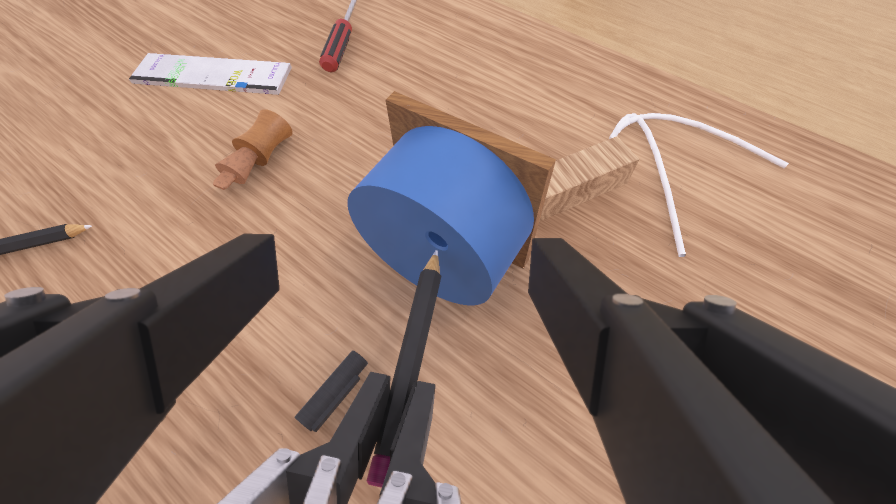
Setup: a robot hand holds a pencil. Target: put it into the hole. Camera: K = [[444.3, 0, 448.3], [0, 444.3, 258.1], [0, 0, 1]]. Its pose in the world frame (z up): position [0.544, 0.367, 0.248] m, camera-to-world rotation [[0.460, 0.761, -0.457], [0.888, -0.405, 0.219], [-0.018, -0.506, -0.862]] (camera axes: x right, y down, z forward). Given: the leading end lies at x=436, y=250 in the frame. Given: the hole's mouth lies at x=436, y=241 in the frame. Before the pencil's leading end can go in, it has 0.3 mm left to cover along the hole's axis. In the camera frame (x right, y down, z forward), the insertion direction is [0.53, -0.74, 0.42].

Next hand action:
Tilt the pencil's rear end 19.6° left and 7.8° away from the camera, pivoting on its leading end. Shift the pencil 3.0 mm left and 8.2 mm towards the camera. Then slide it straight in.
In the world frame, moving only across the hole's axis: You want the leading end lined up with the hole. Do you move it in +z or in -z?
+z
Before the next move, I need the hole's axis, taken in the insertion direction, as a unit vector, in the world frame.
[-0.51, 0.86, 0.00]
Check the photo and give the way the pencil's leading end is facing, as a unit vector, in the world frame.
[-0.78, 0.62, 0.00]
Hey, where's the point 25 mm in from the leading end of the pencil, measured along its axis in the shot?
x=425, y=295
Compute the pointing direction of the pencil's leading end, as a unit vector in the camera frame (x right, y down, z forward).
[0.19, -0.85, 0.50]
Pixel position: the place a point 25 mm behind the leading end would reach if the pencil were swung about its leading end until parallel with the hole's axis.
x=408, y=289
